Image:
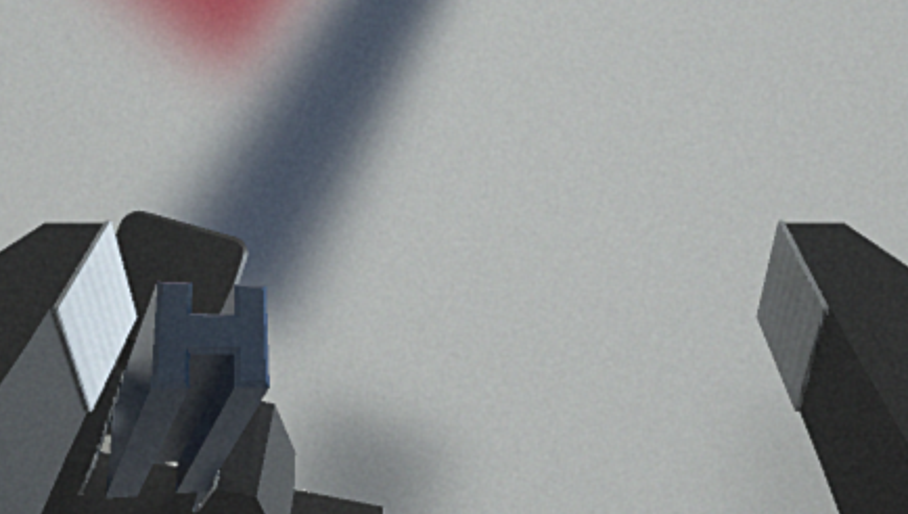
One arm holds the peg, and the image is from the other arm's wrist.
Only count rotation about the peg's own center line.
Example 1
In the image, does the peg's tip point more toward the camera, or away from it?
Toward
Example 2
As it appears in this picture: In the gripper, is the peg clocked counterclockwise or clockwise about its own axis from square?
Counterclockwise
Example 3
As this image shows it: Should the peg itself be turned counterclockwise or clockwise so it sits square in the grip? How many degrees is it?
Clockwise, 13°
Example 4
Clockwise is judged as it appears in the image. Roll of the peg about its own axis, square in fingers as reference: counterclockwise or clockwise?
Counterclockwise
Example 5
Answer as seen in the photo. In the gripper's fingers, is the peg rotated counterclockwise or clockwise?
Counterclockwise
